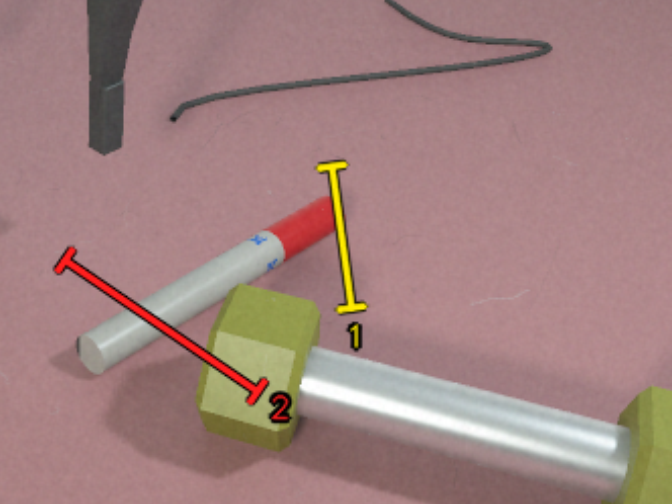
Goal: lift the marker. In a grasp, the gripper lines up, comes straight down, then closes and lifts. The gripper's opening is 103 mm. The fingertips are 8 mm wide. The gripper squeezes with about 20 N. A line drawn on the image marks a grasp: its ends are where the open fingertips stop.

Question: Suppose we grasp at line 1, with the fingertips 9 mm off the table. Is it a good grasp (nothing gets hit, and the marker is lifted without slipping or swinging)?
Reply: No.
